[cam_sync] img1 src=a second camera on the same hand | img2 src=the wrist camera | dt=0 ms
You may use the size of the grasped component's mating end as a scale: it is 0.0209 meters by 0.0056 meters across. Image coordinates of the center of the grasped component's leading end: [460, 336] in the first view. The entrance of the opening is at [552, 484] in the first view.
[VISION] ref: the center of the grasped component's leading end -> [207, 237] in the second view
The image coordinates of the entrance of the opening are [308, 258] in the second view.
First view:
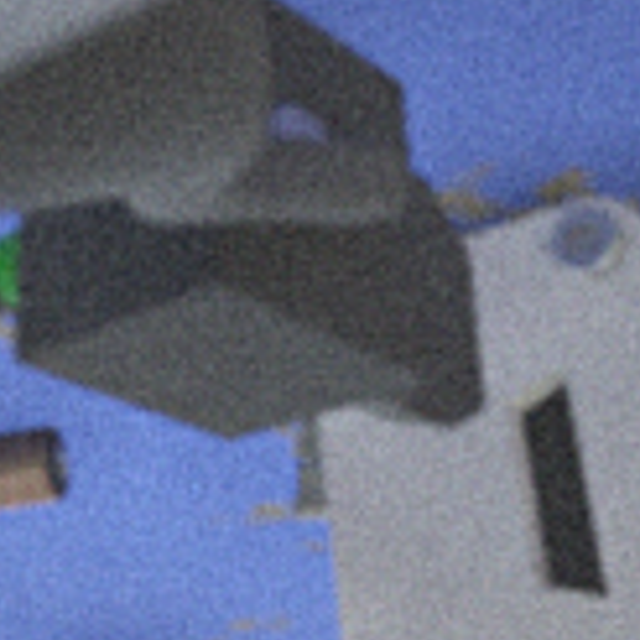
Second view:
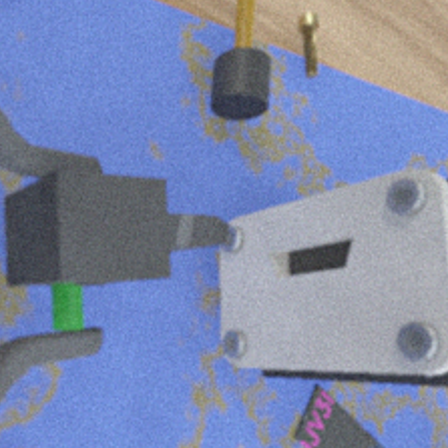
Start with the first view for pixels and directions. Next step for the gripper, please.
Swing the grasped component's back end 6 degrees right, pivoting on its tip. Turn it 3 degrees counterclockwise, as seen from its back end. Shift the grasped component 2.7 mm left and 6.2 mm toward the bottom of the picture. Then push it straight in.
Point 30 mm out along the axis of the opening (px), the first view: [386, 385]
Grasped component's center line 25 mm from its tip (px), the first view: [259, 233]
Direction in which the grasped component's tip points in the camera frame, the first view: [0.71, 0.33, 0.63]
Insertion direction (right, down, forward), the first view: [0.62, 0.37, 0.69]
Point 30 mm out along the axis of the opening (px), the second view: [195, 241]
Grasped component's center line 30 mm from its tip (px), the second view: [78, 235]
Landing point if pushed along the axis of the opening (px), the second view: [284, 249]
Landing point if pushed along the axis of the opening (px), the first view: [571, 412]
